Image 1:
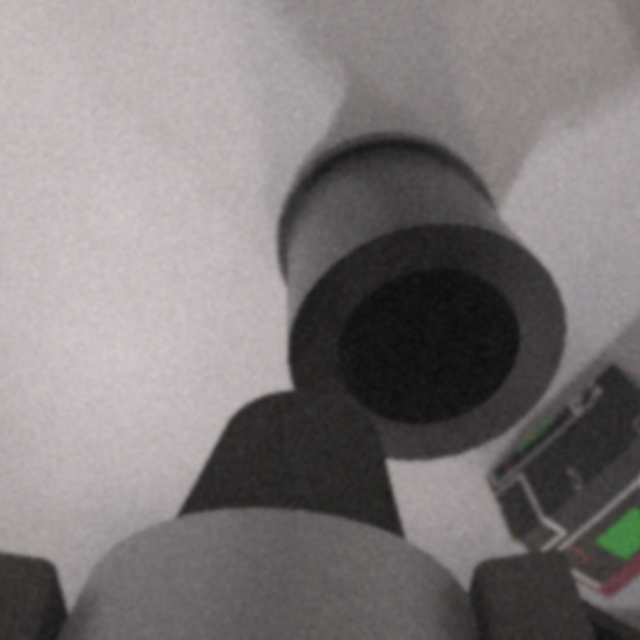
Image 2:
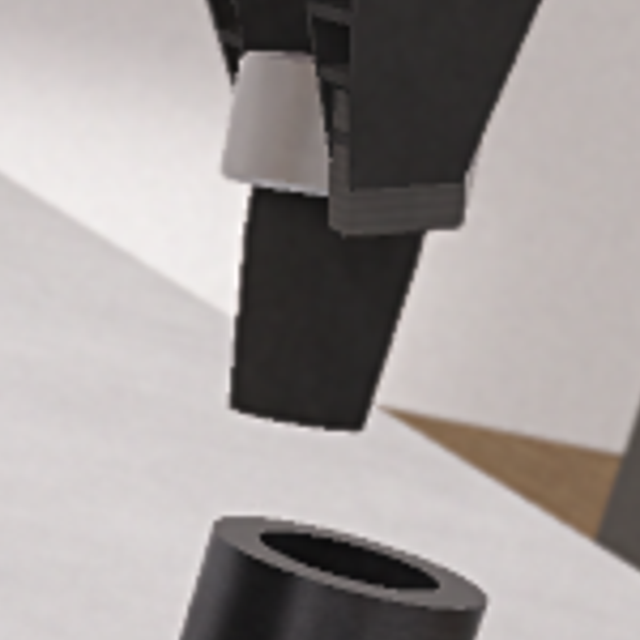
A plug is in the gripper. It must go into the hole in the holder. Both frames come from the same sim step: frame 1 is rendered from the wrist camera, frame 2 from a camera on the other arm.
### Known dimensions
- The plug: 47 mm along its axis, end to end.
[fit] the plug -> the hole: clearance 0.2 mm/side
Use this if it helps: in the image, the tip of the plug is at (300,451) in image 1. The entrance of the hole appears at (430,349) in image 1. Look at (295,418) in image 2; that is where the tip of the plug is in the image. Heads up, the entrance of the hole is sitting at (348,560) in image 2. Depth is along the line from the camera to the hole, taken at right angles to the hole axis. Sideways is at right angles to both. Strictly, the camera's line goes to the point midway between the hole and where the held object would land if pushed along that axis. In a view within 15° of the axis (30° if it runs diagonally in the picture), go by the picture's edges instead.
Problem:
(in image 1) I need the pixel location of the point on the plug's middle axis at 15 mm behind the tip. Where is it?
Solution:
(290,530)
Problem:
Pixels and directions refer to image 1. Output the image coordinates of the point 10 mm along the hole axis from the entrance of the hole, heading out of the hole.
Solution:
(443,383)
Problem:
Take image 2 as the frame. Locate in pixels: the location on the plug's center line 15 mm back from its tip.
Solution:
(317,307)
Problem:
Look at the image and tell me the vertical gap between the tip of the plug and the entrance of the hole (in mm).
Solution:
14.1
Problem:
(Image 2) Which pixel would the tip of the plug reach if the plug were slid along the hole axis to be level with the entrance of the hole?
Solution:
(266,517)
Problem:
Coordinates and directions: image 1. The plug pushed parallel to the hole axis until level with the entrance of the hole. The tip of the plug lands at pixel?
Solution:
(299,397)
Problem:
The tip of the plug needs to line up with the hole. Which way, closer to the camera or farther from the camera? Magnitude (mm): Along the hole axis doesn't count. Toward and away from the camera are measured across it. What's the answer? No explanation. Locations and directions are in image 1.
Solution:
3.4 mm closer
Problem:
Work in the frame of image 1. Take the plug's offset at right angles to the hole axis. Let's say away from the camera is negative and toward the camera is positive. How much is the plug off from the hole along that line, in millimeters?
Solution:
-3.4 mm
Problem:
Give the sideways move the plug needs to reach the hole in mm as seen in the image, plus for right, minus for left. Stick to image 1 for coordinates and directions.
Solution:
+16.8 mm
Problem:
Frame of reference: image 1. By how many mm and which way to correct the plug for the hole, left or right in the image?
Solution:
16.8 mm right
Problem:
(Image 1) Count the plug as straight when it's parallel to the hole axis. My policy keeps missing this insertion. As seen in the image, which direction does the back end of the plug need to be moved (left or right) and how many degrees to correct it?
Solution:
Right, 5 degrees
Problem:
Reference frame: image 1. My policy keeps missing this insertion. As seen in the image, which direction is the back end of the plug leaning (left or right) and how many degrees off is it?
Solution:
Left, 5 degrees
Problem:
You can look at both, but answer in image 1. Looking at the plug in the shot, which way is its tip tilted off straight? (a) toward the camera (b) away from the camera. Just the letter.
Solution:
a
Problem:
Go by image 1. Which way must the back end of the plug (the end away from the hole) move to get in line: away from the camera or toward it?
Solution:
Toward it
